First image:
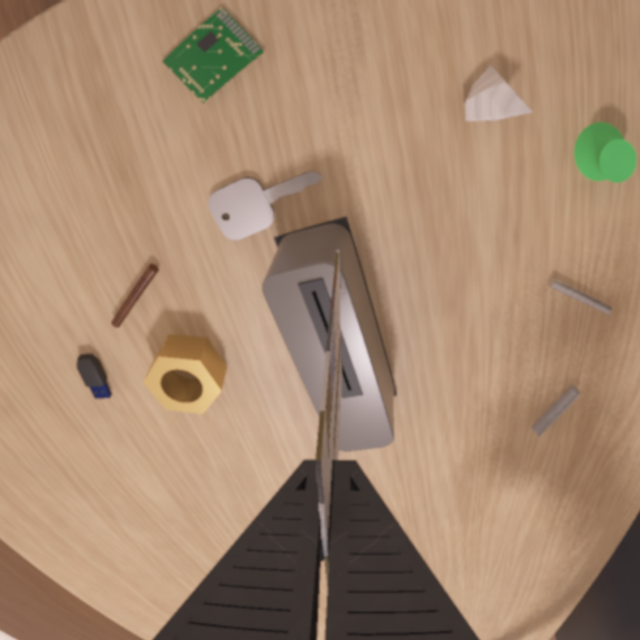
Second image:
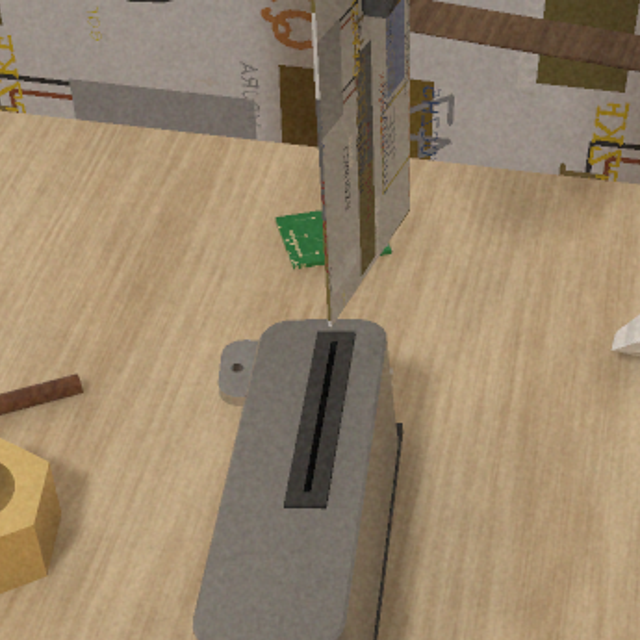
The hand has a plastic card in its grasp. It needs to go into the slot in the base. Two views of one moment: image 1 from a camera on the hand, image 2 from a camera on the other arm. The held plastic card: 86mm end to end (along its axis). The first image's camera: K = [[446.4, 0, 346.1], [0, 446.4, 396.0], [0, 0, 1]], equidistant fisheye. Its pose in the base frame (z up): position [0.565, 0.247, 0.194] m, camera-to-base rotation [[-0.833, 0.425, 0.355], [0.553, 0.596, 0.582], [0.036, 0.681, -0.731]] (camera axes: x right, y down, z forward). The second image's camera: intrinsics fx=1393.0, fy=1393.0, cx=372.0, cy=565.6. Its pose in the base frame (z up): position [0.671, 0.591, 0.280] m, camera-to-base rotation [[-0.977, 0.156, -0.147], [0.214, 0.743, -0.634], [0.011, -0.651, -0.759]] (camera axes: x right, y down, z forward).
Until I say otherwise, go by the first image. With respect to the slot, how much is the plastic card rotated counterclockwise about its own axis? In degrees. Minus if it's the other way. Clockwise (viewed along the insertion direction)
-15
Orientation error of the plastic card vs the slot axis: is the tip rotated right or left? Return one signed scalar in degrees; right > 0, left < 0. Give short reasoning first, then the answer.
Tip at (339, 323)
50 mm back along its center line: (332, 425)
If it were straight, that would be at (324, 436)
The difference has a component of 6.5 px right
At about 3.93 px/mm, that's 6.5 / 3.93 = 1.7 mm
Its rear end leans asin(1.7 / 50) = 2° that way, so its tip points left
=> -2
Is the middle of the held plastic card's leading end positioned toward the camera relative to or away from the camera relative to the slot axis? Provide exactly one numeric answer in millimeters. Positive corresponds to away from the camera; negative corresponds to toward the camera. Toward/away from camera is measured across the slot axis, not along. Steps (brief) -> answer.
The first image: tip at (339, 323), slot at (333, 344)
The second image: tip at (371, 266), slot at (321, 413)
Let g be the gap along the axis, d the offset away from the first image's camera, and s the offset to the right in the first image
s ≈ 1.1 mm
In the first image it looks -7.4 mm out along the axis: 0.62 g + 0.79 d = -7.4
In the second image it looks 33.6 mm out along the axis: 0.74 g - 0.54 d - 0.39 s = 33.6
Solving: g = 24.9 mm, d = -28.9 mm
=> -28.9
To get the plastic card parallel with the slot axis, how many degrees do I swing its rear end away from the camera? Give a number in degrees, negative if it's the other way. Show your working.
If it were straight, the plastic card would be seen about 35° from end-on
It's seen about 31° from end-on
Its rear end leans 35 - 31 = 4° toward the camera, so its tip points away from the camera
=> 4
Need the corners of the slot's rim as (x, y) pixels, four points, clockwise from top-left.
(311, 292), (315, 291), (351, 389), (348, 390)
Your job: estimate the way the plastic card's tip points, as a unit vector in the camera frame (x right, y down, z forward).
[0.02, -0.64, 0.77]
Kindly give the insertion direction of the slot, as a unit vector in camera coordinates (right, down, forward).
[0.06, -0.70, 0.71]
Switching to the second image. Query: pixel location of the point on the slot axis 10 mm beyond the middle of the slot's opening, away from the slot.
(316, 382)
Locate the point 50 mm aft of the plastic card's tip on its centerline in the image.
(366, 72)
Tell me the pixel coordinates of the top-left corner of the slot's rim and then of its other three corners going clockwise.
(330, 342), (337, 342), (310, 490), (303, 490)
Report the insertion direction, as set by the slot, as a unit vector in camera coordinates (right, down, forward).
[0.09, 0.66, 0.75]
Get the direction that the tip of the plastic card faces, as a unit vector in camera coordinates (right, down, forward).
[0.02, 0.70, 0.71]
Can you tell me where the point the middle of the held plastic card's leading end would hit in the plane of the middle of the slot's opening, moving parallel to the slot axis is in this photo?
(380, 343)
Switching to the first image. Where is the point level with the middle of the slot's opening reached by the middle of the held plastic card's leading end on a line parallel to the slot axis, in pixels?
(344, 287)
